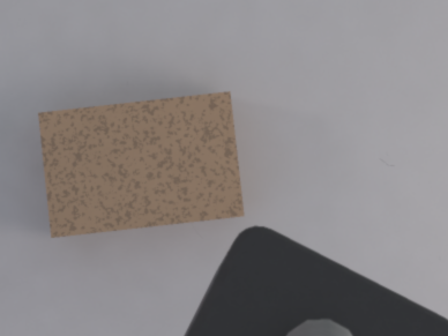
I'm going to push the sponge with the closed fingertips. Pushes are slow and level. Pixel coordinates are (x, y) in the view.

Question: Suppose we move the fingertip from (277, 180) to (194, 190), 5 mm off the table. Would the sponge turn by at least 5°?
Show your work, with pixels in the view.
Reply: In the view, it goes mostly left.
The center of mass is at (142, 165).
The push's line passes below the center of mass.
Pushing left, below the center of mass, turns it clockwise.
Answer: Yes
